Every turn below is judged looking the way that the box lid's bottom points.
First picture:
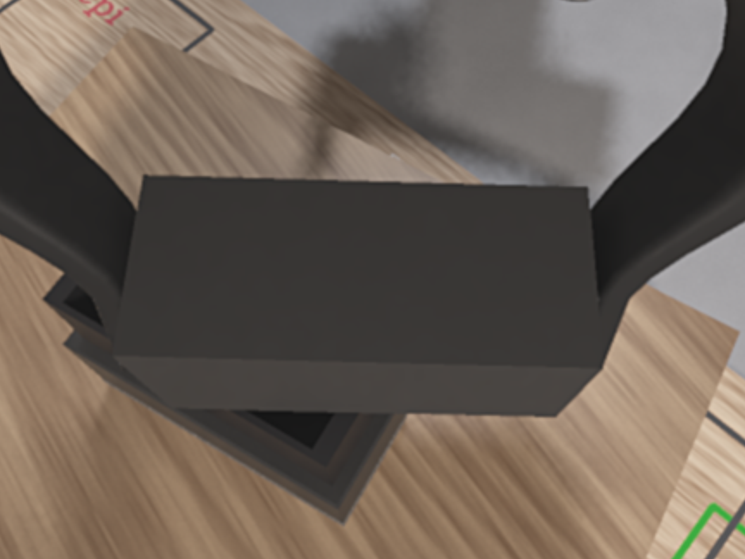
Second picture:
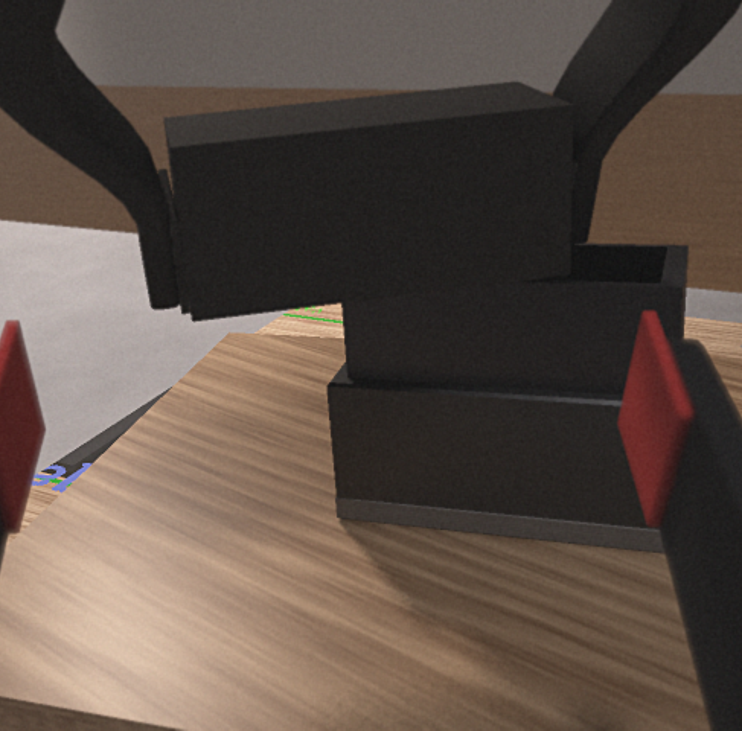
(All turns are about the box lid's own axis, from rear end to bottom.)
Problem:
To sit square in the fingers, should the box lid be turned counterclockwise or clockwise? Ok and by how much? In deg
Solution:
Counterclockwise, 2.1 degrees
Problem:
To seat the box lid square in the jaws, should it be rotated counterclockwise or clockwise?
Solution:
Counterclockwise
